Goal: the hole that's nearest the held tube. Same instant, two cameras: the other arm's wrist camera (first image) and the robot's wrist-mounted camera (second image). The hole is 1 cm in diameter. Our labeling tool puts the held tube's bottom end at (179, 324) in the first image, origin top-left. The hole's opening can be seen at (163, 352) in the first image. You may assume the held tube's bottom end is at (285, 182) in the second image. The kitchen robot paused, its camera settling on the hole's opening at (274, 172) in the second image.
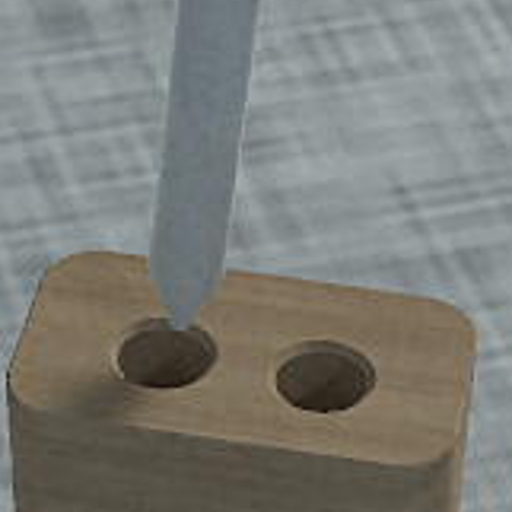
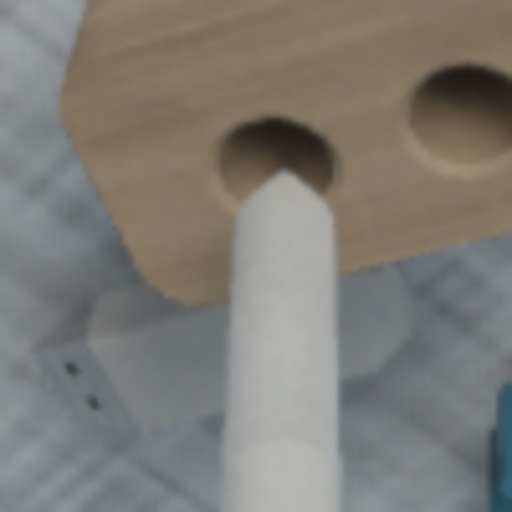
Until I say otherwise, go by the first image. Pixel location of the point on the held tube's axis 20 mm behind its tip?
(199, 163)

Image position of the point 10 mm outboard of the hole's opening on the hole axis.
(162, 277)

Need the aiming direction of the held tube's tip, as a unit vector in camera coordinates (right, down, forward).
[-0.15, 0.64, 0.75]

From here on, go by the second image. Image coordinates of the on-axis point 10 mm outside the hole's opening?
(265, 243)

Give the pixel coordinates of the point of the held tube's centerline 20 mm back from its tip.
(282, 316)

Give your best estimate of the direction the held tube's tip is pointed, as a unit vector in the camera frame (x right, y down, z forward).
[-0.01, -0.59, 0.81]

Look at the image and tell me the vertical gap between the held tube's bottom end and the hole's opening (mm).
3.3

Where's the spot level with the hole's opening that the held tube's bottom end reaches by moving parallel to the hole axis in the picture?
(287, 159)

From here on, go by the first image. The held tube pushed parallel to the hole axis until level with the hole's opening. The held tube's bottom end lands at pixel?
(179, 349)

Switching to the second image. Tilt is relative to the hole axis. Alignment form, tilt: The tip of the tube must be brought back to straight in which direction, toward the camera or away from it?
The tip must be brought back 6° toward the camera.

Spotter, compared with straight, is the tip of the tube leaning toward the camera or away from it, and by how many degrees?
Away from the camera, 6°

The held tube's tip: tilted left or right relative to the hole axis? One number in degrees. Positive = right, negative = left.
-3

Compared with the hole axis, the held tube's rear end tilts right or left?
Right

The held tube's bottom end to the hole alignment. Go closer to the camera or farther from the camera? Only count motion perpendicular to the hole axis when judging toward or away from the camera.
Farther

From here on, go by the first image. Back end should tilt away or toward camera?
toward

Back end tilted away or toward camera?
away
